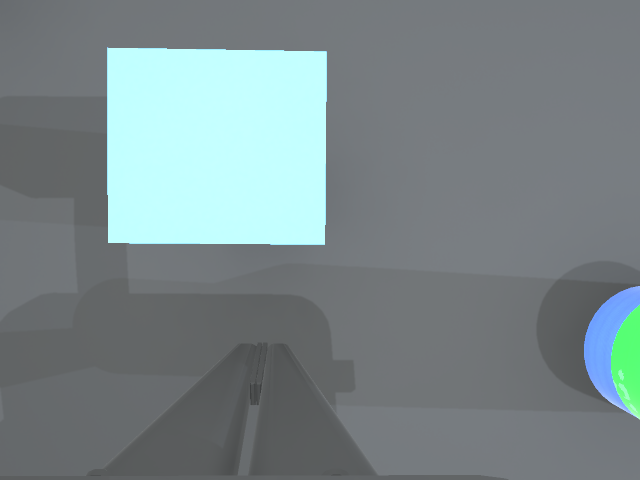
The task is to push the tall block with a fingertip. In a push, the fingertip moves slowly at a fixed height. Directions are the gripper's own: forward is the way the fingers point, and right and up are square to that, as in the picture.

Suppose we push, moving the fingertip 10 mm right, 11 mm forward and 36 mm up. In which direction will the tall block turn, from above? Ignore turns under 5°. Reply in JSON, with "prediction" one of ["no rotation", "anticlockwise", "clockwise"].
{"prediction": "anticlockwise"}

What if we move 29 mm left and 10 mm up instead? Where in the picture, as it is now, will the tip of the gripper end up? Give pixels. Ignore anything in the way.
(159, 321)

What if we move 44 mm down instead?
(265, 474)
